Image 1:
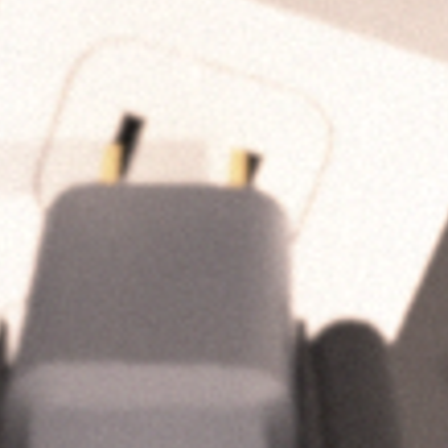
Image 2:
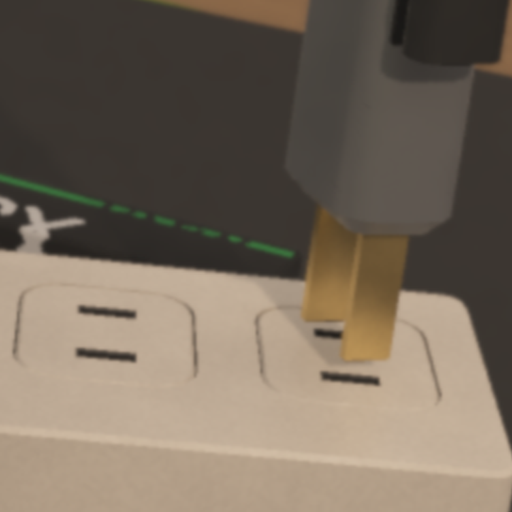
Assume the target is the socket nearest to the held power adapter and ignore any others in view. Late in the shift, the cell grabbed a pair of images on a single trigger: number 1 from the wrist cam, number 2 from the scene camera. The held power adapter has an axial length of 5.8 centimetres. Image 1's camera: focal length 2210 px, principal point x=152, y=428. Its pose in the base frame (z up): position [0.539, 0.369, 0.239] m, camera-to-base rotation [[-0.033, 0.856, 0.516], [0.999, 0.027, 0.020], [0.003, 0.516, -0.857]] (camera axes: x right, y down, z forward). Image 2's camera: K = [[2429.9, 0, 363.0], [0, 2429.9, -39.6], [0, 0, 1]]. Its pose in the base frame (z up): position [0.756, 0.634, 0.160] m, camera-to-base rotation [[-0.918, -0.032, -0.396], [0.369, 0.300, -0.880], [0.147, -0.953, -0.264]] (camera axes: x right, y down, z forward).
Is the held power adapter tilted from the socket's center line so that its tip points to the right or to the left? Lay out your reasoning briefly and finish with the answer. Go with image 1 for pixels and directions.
Tip at x=174, y=174
50 mm back along its center line: x=151, y=419
If it were straight, that would be at x=181, y=429
The difference has a component of 29.4 px to the left
At about 12.08 px/mm, that's 29.4 / 12.08 = 2.4 mm
Its back end leans asin(2.4 / 50) = 3° that way, so its tip points to the right
=> Right
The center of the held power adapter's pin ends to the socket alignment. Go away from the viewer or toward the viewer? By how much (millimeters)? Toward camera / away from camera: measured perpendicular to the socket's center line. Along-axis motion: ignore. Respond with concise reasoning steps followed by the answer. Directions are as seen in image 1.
Image 1: tip at x=174, y=174, socket at x=182, y=164
Image 2: tip at x=343, y=340, socket at x=346, y=356
Let g be the gap along the axis, d the offset away from image 1's camera, and s the offset to the right in image 1
s ≈ -0.9 mm
In image 1 it looks 1.0 mm out along the axis: 0.41 g + 0.91 d = 1.0
In image 2 it looks 2.0 mm out along the axis: 0.91 g - 0.2 d - 0.36 s = 2.0
Solving: g = 1.9 mm, d = 0.2 mm
=> 0.2 mm toward
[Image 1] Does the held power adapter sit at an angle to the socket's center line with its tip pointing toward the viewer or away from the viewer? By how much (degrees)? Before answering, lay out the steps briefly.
If it were straight, the held power adapter would be seen about 25° from end-on
It's seen about 24° from end-on
Its back end leans 25 - 24 = 1° toward the viewer, so its tip points away from the viewer
=> 1° away
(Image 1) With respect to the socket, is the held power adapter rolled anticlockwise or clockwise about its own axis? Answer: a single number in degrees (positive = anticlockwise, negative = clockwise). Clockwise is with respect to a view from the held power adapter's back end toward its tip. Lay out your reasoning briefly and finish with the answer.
Across its tip, its midline runs from x=105, y=173 to x=243, y=175
Matched to the socket, that would run from x=108, y=152 to x=239, y=196
So it's rolled about 19° anticlockwise
=> 19
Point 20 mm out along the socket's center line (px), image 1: x=186, y=252
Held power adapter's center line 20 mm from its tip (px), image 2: x=366, y=191
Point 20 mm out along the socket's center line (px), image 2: x=369, y=211
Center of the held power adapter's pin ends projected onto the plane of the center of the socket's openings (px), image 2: x=341, y=353
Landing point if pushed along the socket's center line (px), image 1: x=174, y=166
